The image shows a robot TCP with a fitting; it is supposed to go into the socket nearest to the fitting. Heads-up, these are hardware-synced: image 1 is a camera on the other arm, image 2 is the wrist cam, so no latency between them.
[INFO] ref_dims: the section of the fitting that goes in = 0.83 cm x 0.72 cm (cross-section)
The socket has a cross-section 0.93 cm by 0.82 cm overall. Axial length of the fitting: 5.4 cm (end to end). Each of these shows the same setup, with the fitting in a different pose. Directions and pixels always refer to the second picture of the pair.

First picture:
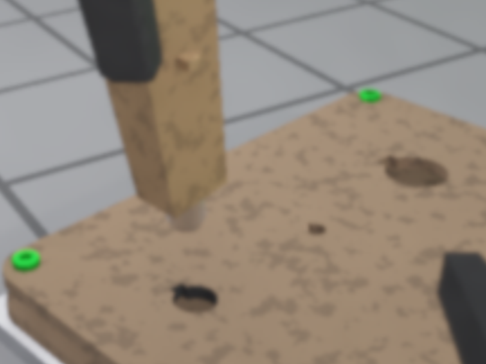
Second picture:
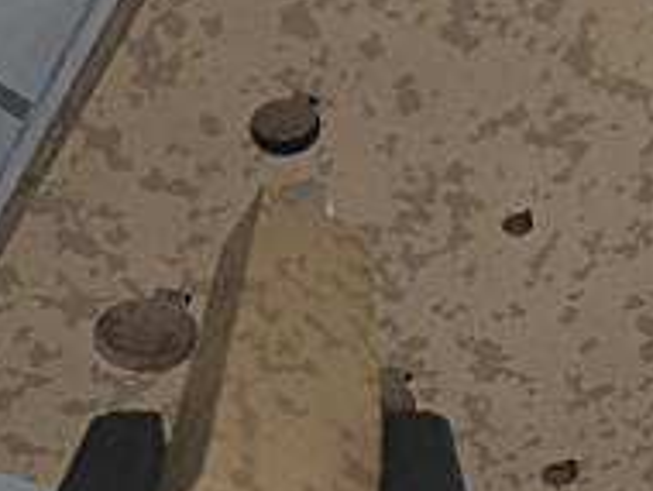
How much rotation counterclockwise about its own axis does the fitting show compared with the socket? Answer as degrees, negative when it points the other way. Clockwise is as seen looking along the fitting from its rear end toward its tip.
0
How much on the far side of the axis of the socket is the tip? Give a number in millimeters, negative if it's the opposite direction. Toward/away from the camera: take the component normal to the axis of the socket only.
-1.3
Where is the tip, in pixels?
(300, 201)
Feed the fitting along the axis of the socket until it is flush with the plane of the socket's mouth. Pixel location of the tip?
(291, 118)

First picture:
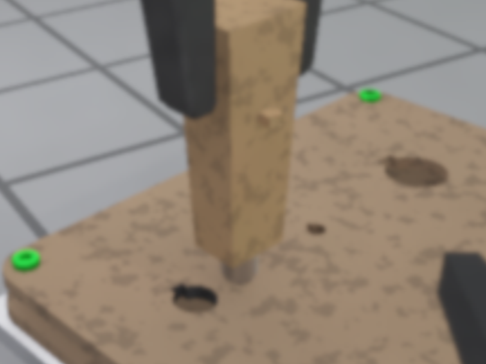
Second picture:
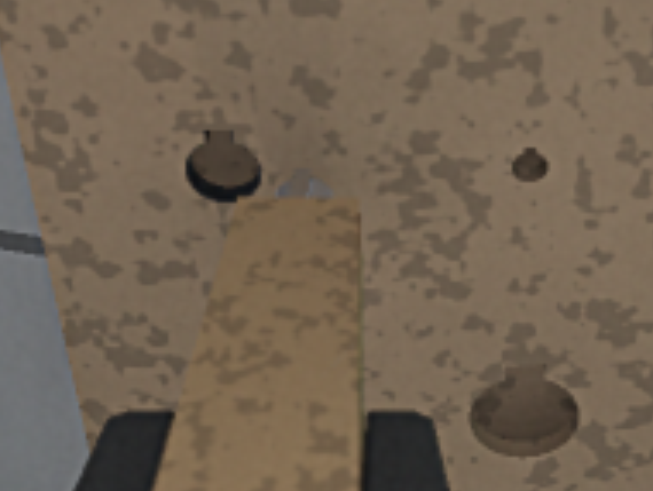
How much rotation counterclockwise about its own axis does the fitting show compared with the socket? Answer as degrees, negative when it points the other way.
-1
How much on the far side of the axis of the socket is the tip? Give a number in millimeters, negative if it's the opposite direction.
0.1
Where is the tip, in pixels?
(306, 194)
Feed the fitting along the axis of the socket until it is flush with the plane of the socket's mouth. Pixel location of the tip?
(307, 186)

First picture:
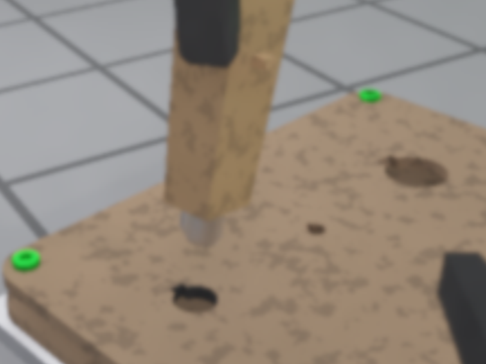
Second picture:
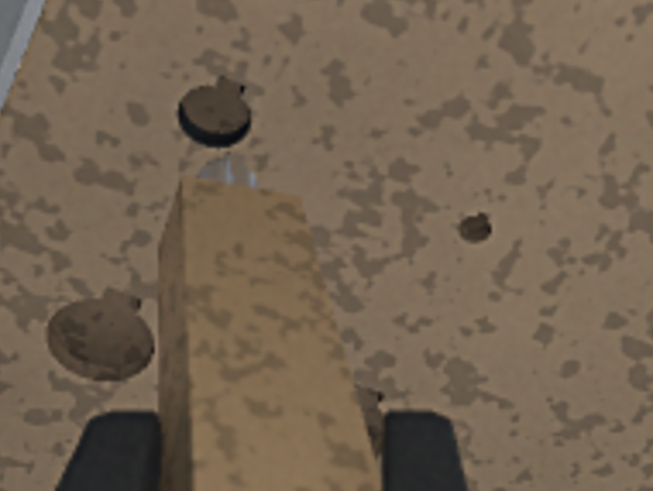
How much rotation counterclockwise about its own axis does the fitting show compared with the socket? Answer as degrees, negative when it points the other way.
7
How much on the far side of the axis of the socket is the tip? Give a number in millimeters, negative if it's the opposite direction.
0.1
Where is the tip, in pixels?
(223, 177)
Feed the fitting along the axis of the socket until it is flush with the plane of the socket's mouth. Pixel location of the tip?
(233, 122)
